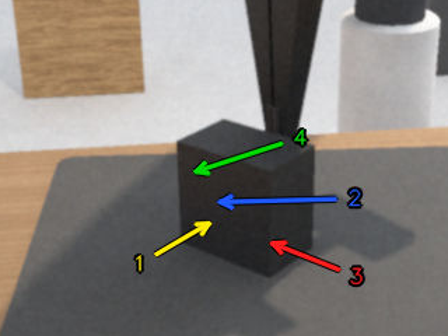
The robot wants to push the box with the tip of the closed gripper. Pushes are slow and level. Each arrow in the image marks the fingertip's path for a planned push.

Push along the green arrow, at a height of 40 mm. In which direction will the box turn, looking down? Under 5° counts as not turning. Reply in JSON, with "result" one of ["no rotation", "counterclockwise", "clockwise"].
{"result": "counterclockwise"}
